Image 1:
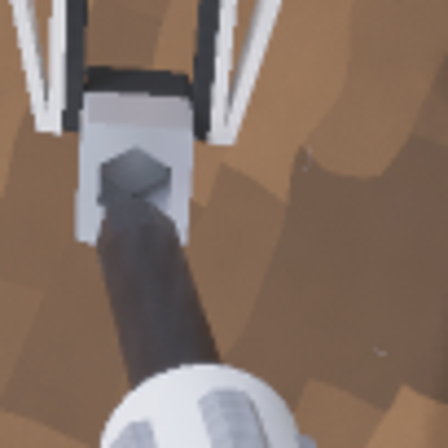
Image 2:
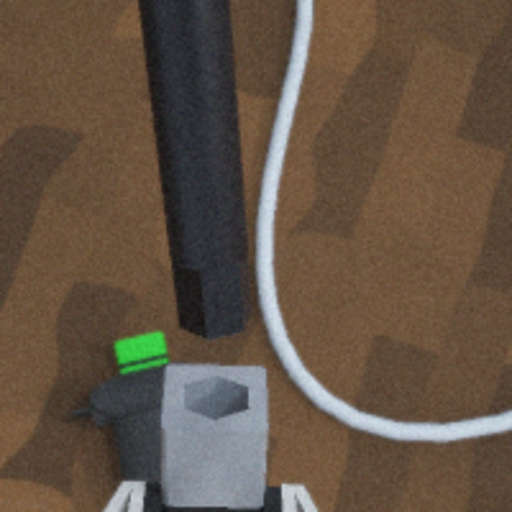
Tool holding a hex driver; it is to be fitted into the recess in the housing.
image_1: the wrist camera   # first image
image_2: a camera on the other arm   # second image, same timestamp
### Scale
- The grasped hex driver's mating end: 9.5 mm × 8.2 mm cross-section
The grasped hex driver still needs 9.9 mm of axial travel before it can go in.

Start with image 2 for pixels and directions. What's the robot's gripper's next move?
Swing the hex driver's back end 6.0° to the right, pivoting on its tip. Twist it 12.3° anticlockwise, as seen from its back end. Shift the hex driver 1.8 mm toward the viewer. Then slide it straight in.
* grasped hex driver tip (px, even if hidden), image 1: [134, 231]
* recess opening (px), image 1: [134, 186]
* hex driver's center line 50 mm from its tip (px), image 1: [189, 421]
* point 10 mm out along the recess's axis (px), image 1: [134, 216]
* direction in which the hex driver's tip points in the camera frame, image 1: [-0.15, -0.53, 0.83]
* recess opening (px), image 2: [215, 397]
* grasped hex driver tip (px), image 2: [216, 322]
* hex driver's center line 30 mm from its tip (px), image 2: [192, 82]
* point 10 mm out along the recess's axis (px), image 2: [216, 330]
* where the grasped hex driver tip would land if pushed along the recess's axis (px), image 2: [214, 388]
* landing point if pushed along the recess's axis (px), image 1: [134, 201]
